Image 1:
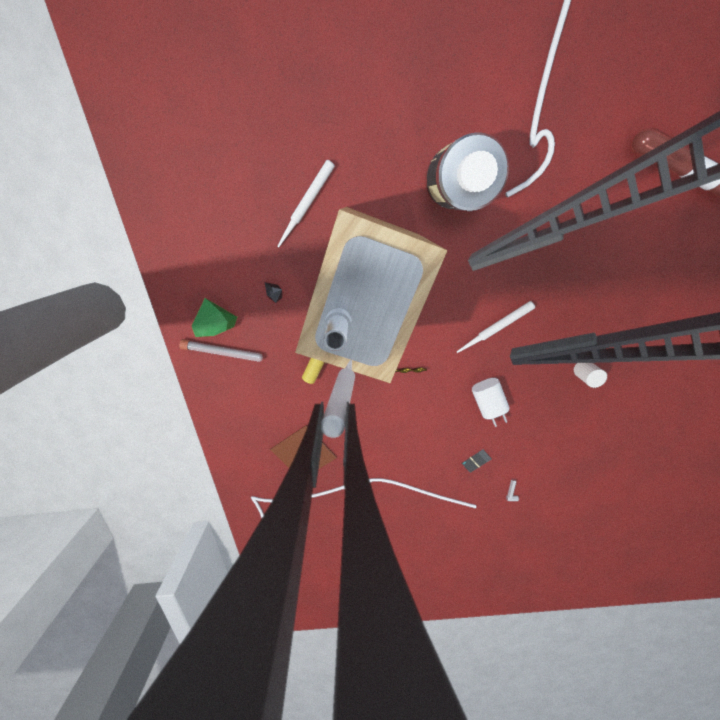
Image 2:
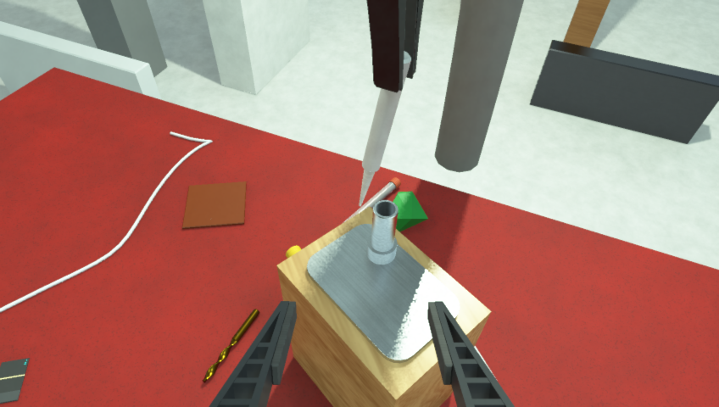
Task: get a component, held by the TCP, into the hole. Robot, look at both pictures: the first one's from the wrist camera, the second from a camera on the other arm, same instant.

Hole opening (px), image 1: (335, 340)
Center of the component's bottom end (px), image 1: (350, 360)
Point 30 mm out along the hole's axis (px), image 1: (331, 360)
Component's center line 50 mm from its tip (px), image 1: (342, 389)
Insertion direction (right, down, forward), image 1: [0.00, -0.39, 0.92]
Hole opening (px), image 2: (385, 208)
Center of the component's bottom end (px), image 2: (360, 205)
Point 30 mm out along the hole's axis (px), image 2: (389, 168)
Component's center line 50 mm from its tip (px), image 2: (379, 134)
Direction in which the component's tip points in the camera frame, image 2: [-0.18, 0.64, 0.75]
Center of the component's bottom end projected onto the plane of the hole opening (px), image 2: (359, 212)
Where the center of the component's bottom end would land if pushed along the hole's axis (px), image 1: (351, 357)
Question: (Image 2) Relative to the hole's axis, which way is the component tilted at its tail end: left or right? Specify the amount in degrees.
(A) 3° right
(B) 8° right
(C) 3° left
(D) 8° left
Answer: B
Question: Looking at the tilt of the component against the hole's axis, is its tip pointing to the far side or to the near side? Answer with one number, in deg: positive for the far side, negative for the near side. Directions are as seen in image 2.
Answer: 1
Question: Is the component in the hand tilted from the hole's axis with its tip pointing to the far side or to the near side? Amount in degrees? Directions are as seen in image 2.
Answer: Far side, 1°
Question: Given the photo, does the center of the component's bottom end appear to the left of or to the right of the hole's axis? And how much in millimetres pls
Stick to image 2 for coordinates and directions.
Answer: Left, 13.8 mm
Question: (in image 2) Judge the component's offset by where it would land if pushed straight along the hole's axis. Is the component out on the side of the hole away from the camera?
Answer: No
